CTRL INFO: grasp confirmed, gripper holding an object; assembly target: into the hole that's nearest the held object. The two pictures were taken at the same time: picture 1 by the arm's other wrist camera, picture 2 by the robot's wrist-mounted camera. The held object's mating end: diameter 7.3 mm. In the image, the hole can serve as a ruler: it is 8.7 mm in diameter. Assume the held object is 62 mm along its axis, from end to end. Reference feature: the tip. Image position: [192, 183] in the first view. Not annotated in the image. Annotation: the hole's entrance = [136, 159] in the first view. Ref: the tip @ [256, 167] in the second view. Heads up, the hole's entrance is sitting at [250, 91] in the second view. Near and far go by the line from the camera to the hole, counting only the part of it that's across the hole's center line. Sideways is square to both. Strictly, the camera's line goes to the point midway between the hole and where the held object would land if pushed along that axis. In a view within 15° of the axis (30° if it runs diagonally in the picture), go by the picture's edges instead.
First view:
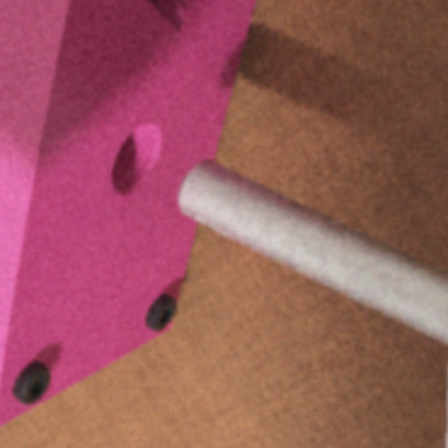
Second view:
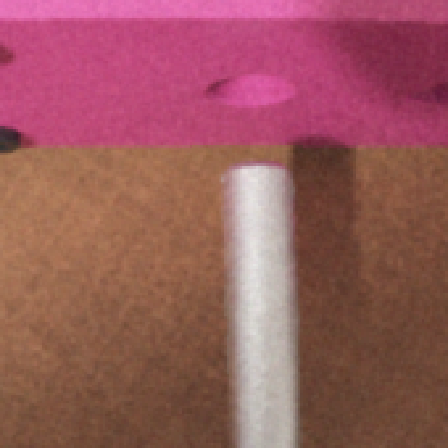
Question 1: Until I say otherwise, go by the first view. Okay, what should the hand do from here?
Shift the object 0.5 mm toward the bottom of the picture. Then guide it straight in.
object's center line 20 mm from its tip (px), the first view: [335, 254]
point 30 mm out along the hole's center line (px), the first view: [346, 266]
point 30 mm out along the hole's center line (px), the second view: [260, 381]
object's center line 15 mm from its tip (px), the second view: [262, 312]
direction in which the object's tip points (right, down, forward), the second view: [-0.01, -0.98, 0.18]
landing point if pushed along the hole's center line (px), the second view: [253, 93]
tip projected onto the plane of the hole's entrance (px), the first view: [139, 156]
